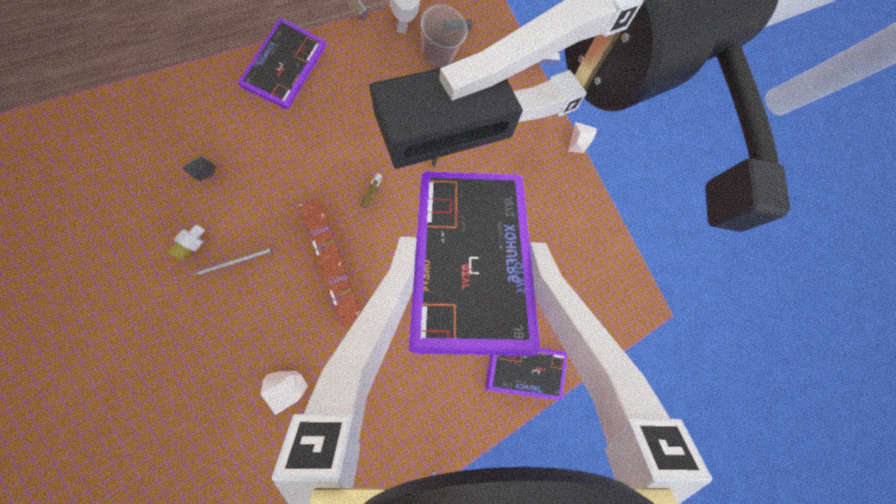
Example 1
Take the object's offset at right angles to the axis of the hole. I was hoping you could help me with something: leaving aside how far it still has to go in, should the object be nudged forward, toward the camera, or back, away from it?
forward
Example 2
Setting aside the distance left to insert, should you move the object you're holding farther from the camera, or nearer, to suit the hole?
Nearer
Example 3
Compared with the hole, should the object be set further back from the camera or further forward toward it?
Further forward
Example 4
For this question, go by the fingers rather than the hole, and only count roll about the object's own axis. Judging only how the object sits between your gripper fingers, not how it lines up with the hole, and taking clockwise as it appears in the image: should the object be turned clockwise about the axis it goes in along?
Yes
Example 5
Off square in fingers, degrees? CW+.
-2°
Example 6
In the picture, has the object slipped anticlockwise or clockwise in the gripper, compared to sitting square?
anticlockwise
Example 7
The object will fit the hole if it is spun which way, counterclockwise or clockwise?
clockwise
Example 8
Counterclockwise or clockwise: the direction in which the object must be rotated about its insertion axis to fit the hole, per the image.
clockwise
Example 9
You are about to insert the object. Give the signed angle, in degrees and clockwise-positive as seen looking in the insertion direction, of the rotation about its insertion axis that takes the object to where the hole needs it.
+2°
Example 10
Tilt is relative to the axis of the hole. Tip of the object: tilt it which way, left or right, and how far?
18° to the left
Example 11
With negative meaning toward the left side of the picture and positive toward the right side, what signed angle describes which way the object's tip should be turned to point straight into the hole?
-18°
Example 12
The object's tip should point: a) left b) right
a
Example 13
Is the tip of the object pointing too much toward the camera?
No
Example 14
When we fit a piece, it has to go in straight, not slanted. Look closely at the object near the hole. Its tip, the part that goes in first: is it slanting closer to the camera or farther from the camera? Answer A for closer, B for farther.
B
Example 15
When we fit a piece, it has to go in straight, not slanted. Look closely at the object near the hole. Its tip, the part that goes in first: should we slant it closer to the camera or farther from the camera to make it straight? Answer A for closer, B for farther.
A
